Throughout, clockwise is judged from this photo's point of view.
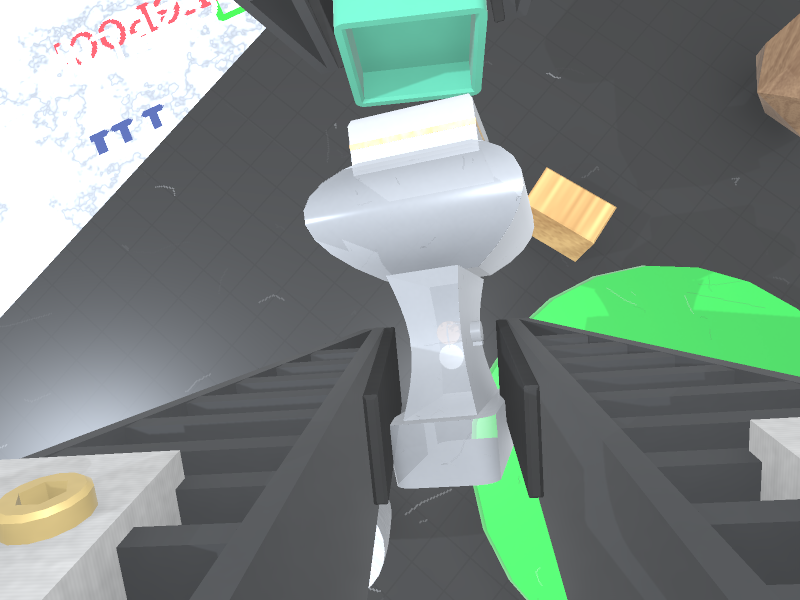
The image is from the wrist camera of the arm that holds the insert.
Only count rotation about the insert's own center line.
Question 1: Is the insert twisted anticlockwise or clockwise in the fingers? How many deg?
10.9° anticlockwise
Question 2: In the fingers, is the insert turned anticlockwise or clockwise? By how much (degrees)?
10.9° anticlockwise
